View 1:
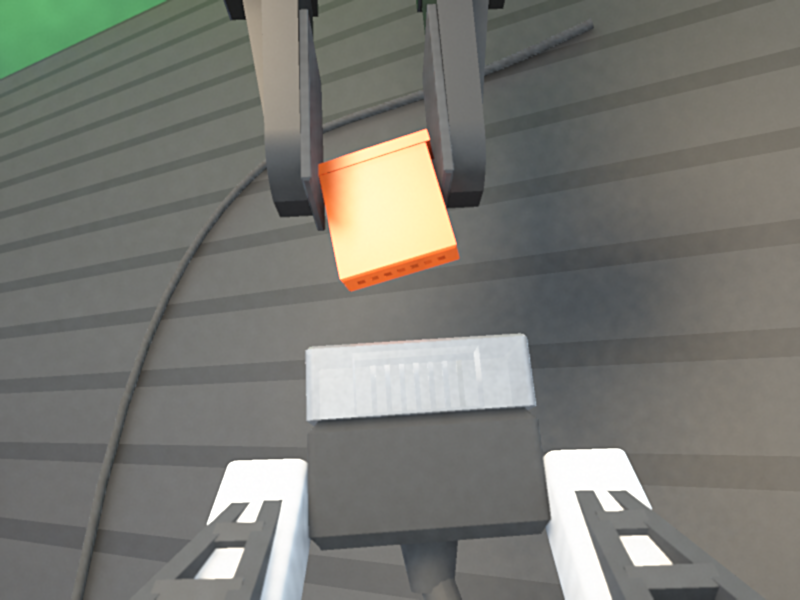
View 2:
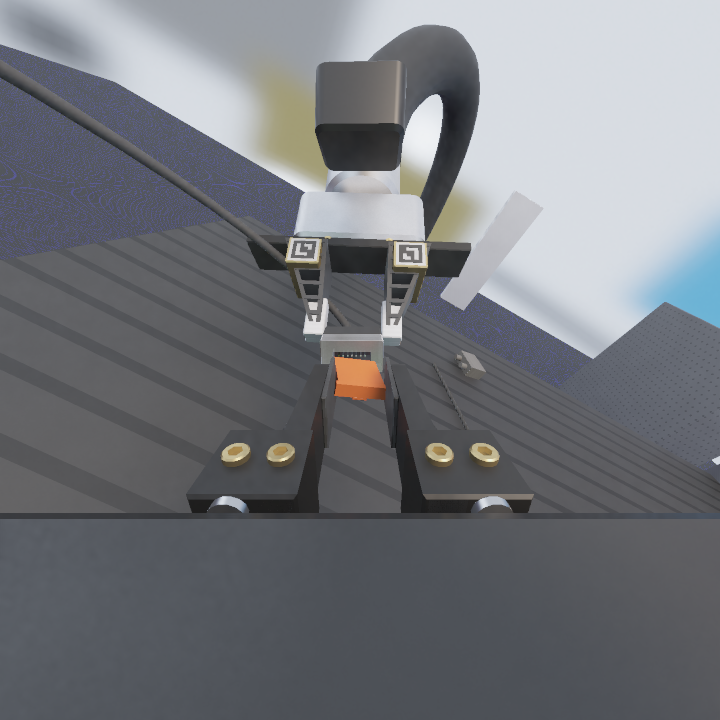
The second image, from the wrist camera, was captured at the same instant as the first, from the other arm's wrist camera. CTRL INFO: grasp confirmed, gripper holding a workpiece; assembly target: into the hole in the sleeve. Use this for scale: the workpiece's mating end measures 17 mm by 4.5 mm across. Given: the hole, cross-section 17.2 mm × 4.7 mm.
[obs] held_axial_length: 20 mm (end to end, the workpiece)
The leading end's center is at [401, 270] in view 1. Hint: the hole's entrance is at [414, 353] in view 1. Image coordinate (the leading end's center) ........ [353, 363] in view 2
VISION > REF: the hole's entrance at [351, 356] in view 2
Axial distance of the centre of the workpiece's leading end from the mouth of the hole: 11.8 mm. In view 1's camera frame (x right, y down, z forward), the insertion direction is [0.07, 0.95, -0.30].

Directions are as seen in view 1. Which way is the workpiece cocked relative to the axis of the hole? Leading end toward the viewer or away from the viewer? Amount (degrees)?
Toward, 6°

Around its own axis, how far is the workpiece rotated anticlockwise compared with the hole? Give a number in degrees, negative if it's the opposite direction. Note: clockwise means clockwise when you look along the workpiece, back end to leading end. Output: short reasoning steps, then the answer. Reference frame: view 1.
Across its leading end, its midline runs from [345, 287] to [458, 253]
Matched to the hole, that would run from [342, 282] to [458, 258]
So it's rolled about 12° clockwise
So: -12

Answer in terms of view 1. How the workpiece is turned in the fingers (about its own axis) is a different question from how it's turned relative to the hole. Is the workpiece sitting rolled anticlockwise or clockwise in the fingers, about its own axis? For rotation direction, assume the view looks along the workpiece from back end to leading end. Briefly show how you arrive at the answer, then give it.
Across its leading end, its midline runs from [345, 287] to [458, 253]
Square in the fingers, that would run from [342, 281] to [458, 258]
So it's rolled about 12° clockwise
So: Clockwise

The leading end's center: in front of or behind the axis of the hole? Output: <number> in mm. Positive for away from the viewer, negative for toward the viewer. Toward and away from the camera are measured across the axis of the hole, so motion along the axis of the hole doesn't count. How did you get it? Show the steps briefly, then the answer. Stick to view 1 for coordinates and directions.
View 1: leading end at [401, 270], hole at [414, 353]
View 2: leading end at [353, 363], hole at [351, 356]
Let g be the gap along the axis, d the offset away from view 1's camera, and s the offset to the right in view 1
s ≈ -1.1 mm
In view 1 it looks 11.9 mm out along the axis: 0.98 g - 0.21 d = 11.9
In view 2 it looks 2.6 mm out along the axis: 0.37 g + 0.93 d + 0.03 s = 2.6
Solving: g = 11.7 mm, d = -1.8 mm
So: -1.8
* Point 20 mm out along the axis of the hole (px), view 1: [405, 223]
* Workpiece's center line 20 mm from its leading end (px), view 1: [373, 159]
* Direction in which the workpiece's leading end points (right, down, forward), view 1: [0.22, 0.89, -0.40]
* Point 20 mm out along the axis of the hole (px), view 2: [350, 376]
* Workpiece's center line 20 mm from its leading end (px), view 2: [361, 391]
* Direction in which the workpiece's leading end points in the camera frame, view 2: [-0.15, -0.48, 0.86]
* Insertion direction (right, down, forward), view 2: [0.00, -0.38, 0.92]
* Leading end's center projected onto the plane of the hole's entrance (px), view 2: [354, 353]
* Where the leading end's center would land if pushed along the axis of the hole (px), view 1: [407, 350]
